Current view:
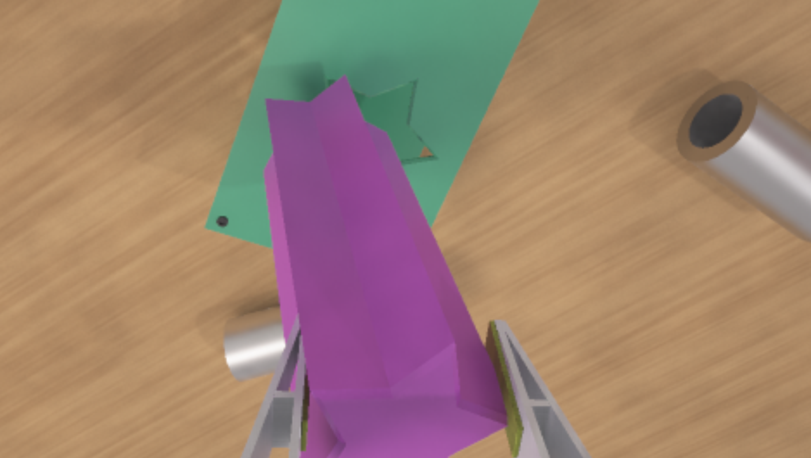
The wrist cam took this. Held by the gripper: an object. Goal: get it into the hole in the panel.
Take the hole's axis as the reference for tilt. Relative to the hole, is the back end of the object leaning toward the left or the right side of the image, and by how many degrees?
Toward the right side, 10 degrees

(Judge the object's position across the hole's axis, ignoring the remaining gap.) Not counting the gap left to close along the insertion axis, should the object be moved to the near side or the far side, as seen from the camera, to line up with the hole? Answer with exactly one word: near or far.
far

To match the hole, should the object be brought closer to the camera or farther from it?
Farther

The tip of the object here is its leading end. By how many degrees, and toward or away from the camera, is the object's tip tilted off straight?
3 degrees, toward the camera.

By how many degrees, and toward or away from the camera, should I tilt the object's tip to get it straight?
3 degrees, away from the camera.

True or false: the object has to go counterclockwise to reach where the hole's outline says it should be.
False.

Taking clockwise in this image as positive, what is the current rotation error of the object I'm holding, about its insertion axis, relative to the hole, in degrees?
-16°

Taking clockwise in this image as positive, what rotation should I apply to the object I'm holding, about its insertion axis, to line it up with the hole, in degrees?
+16°

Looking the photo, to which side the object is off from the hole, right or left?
Left
